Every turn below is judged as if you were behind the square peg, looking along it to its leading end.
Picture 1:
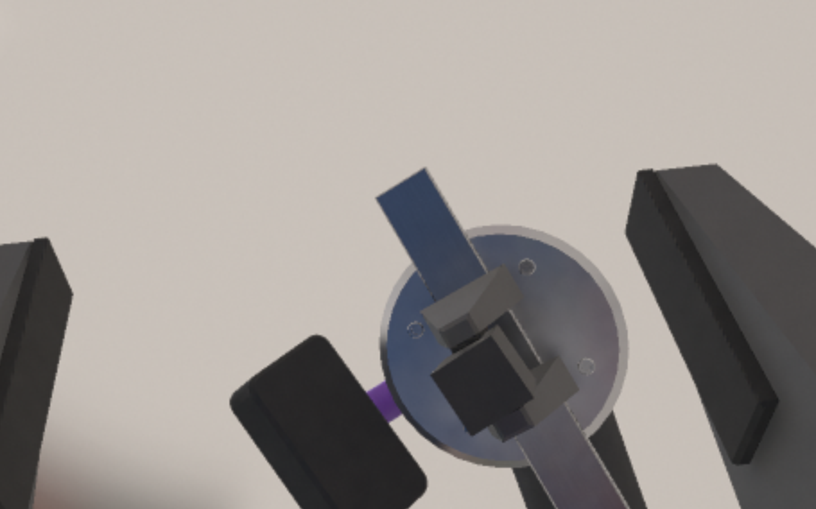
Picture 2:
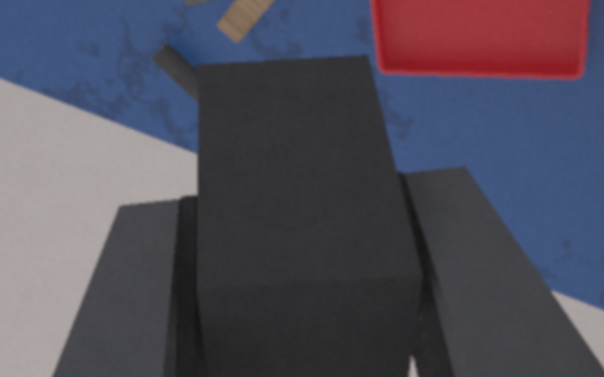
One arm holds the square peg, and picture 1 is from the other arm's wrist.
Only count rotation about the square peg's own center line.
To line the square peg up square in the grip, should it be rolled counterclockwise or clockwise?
counterclockwise
